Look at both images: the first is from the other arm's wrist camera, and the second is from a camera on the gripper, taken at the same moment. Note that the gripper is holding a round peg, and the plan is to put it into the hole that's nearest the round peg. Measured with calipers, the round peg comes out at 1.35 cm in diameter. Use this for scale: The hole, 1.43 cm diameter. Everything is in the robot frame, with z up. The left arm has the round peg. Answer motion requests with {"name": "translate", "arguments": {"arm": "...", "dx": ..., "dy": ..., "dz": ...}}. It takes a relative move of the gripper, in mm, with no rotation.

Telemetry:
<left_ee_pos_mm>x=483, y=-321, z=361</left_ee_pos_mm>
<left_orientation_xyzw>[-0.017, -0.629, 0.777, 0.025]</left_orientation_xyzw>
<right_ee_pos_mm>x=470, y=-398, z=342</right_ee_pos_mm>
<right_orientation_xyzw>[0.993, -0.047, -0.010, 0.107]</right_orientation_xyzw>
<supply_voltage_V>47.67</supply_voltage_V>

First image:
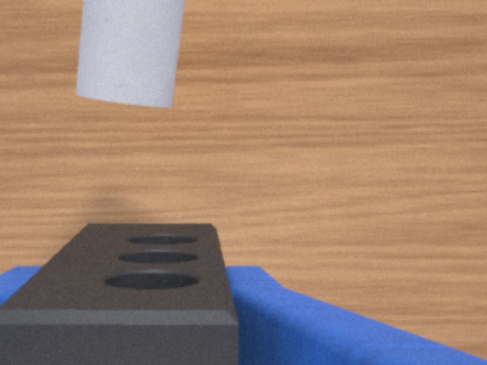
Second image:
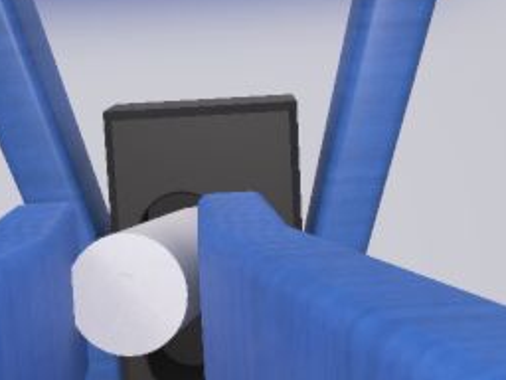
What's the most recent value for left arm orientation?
[-0.017, -0.629, 0.777, 0.025]

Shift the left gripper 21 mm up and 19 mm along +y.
{"name": "translate", "arguments": {"arm": "left", "dx": 0, "dy": 19, "dz": 21}}
